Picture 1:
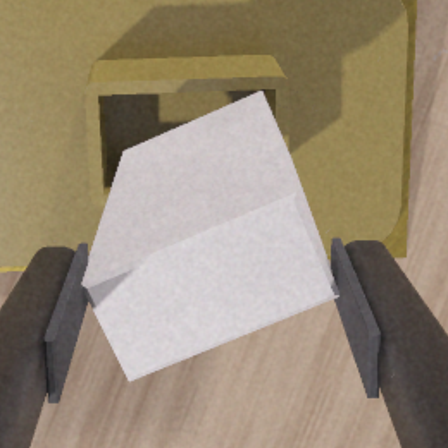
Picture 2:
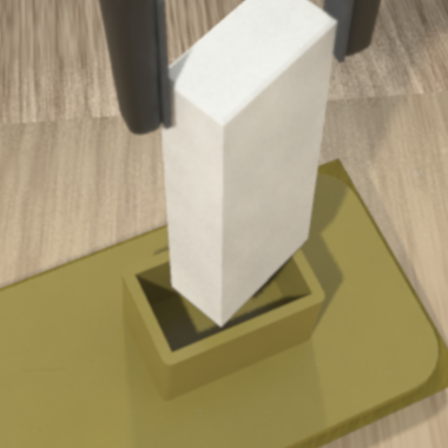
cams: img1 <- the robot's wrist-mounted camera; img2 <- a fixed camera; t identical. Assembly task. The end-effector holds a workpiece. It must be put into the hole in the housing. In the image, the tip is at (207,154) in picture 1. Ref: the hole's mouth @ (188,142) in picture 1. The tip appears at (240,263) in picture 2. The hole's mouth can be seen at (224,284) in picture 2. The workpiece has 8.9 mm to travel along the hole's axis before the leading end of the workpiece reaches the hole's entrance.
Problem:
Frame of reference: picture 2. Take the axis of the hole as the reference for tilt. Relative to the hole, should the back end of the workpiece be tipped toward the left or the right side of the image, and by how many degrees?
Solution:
Toward the right side, 4 degrees
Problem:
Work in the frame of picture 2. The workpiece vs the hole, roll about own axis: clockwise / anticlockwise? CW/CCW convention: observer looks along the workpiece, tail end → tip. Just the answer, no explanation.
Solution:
anticlockwise
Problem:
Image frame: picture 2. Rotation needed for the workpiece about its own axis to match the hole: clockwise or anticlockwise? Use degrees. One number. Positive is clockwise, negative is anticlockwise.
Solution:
23
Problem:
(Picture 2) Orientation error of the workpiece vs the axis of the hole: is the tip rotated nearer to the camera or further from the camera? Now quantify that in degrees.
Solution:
nearer, 1 degree
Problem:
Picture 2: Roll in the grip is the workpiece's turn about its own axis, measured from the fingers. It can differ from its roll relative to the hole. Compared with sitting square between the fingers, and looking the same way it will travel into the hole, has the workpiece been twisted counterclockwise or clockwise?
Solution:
counterclockwise
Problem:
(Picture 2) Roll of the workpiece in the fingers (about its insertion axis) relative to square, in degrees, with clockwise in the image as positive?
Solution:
-23°
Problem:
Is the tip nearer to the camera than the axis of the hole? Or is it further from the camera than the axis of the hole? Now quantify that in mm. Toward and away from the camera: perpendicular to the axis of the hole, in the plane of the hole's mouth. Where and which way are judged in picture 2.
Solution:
further, 1.8 mm
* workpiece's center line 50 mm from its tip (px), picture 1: (208,221)
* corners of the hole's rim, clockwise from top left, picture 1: (98,95), (276,89), (275,188), (103,194)
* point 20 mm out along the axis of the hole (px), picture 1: (192,168)
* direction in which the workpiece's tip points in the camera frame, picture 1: [0.03, -0.28, 0.96]
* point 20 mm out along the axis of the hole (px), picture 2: (230,247)
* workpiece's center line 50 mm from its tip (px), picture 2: (245,148)
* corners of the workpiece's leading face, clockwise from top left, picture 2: (176,287), (259,206), (303,240), (220,323)
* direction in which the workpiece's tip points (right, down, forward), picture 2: [-0.06, 0.50, 0.86]
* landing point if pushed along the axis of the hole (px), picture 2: (237,279)
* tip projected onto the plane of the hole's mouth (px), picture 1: (205,142)
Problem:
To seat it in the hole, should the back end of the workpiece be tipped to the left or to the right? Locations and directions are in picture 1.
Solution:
right
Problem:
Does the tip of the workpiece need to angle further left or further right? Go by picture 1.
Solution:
Further left
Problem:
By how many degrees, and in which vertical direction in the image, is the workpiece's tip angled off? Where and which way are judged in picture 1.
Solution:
3° down
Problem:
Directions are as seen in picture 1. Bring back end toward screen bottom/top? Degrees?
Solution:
Toward screen bottom, 3°
